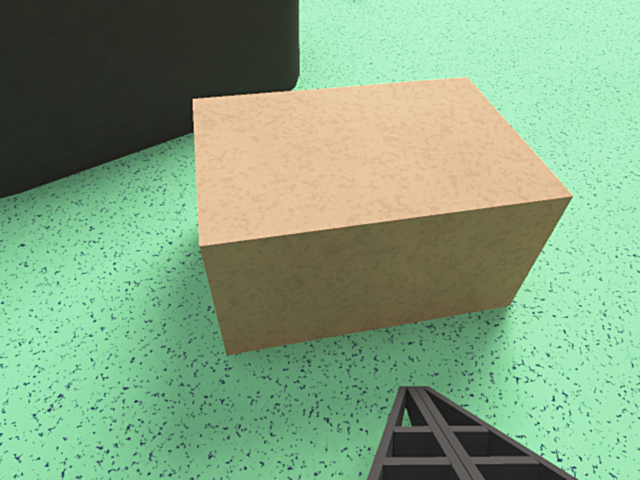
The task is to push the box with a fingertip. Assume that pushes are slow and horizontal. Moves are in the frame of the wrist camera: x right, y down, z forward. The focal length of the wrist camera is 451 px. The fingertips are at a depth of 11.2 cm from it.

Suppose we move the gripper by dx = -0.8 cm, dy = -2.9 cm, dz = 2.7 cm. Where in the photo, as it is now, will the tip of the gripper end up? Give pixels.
(370, 271)

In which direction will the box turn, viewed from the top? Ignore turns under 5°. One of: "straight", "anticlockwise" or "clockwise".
straight

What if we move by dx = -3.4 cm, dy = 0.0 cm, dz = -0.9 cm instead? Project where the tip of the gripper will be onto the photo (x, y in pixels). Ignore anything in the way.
(271, 409)

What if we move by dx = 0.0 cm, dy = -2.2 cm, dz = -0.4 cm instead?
(417, 307)
